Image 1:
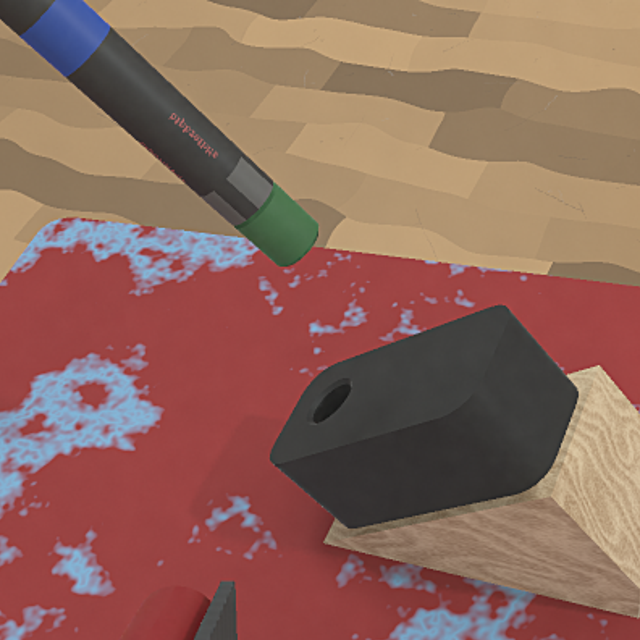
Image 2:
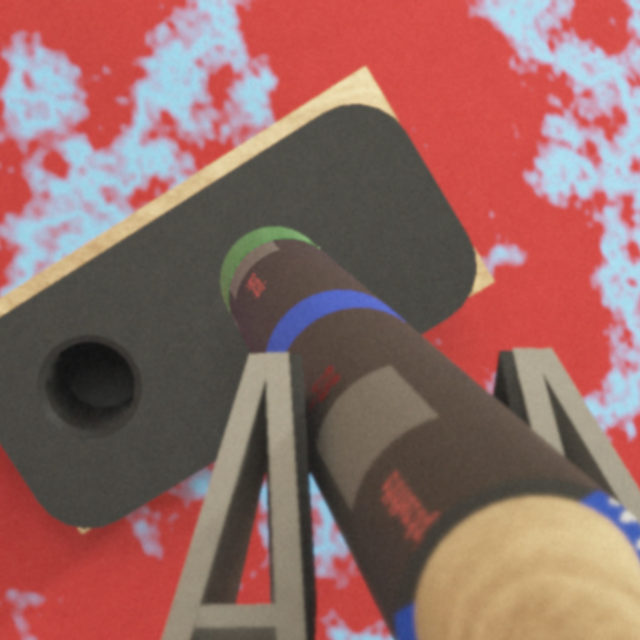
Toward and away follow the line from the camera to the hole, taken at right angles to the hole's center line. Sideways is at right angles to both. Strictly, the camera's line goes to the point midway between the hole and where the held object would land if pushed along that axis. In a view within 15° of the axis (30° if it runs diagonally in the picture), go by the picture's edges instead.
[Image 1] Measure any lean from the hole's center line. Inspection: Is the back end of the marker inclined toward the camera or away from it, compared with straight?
The back end is inclined 5° toward the camera.
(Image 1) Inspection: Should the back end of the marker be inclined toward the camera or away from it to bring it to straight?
The back end should be inclined 5° away from the camera.
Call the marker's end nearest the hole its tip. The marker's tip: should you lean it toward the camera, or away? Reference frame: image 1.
toward
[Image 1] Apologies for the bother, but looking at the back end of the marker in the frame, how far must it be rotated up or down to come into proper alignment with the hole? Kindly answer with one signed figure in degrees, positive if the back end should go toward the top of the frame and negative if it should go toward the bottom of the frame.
+4°
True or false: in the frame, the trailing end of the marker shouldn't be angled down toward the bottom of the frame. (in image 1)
True
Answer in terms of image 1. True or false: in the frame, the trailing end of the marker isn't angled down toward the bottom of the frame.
False
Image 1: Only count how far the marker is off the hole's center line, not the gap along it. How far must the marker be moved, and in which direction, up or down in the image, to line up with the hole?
21.6 mm down
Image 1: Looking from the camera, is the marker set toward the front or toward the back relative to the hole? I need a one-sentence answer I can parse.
It is set toward the front.
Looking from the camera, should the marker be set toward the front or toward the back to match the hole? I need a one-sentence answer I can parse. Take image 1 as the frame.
It should be set toward the back.
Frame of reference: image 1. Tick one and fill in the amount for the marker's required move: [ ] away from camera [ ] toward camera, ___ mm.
Away from camera, 24.4 mm
